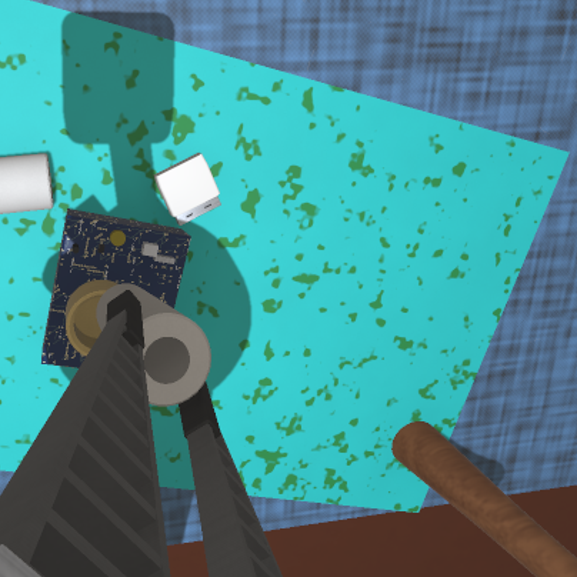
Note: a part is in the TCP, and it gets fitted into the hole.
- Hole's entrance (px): [103, 325]
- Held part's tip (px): [125, 312]
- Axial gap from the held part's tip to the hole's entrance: 4.8 mm
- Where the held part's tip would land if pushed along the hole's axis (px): [123, 308]

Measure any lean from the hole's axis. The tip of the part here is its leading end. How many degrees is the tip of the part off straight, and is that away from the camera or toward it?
12°, away from the camera

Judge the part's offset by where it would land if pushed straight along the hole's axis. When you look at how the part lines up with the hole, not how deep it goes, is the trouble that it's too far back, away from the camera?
No

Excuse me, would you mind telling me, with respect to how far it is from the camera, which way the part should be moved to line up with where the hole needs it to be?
Farther from the camera
